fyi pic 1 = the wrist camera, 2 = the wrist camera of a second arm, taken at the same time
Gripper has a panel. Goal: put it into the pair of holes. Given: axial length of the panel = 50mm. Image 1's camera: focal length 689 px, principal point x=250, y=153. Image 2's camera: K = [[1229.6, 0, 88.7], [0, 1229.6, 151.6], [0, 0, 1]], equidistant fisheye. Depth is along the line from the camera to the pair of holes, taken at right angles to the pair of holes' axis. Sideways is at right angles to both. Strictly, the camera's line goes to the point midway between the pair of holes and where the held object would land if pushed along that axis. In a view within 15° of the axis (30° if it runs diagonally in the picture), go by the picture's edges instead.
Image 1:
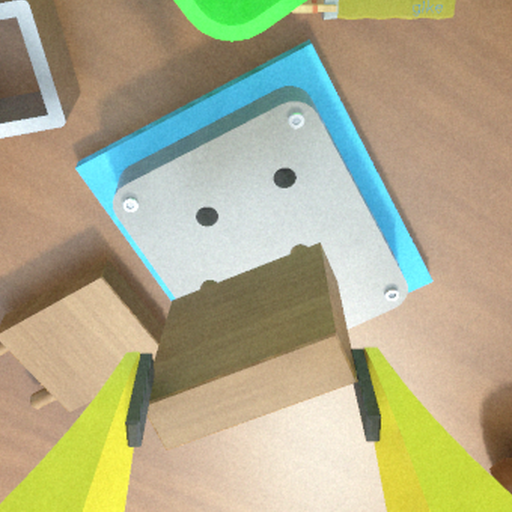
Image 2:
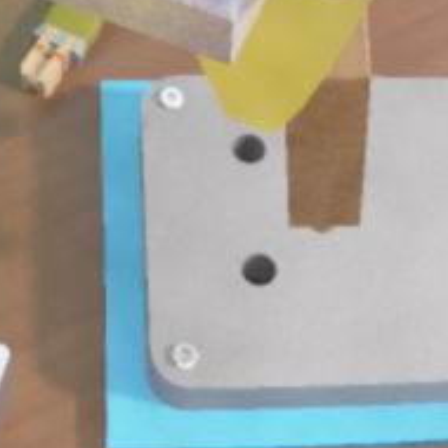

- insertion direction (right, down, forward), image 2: [-0.02, 0.50, 0.87]
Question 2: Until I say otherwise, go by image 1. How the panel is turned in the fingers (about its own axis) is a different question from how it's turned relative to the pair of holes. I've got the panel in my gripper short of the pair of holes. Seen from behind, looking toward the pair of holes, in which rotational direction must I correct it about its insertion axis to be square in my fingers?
Clockwise
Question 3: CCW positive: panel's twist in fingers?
+23°
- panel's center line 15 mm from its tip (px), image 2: x=321, y=102
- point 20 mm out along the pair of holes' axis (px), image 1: x=248, y=236
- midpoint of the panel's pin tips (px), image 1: x=255, y=270
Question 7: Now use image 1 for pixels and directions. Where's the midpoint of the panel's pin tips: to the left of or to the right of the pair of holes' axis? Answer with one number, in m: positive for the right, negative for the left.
+0.0008
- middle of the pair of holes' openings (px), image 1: x=245, y=197
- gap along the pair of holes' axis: 0.0238 m
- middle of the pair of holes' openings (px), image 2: x=254, y=207
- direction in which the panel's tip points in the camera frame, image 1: [0.03, -0.26, 0.96]
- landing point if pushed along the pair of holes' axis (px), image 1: x=250, y=221
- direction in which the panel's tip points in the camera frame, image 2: [0.16, 0.49, 0.86]
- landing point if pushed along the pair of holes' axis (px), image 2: x=296, y=219
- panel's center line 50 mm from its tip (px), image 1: x=248, y=393
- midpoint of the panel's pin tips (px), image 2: x=320, y=152
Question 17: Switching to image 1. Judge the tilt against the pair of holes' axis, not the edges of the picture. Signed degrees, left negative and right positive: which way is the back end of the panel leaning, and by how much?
-4°
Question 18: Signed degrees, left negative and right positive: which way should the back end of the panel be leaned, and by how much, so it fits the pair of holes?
+4°
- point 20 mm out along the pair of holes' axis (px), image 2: x=270, y=151
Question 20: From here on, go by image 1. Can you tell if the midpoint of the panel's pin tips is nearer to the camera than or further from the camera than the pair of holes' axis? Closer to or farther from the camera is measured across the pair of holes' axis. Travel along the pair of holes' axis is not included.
further
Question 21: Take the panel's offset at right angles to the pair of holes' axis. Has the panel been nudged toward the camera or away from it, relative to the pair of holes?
Away from it
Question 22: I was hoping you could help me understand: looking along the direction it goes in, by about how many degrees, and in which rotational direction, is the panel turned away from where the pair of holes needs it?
4° clockwise
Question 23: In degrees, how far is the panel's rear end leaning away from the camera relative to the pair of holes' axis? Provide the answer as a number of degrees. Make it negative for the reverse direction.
-9
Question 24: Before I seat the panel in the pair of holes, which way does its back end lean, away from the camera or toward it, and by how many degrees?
Toward the camera, by 9 degrees.
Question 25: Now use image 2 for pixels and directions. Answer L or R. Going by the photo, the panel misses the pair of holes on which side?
R
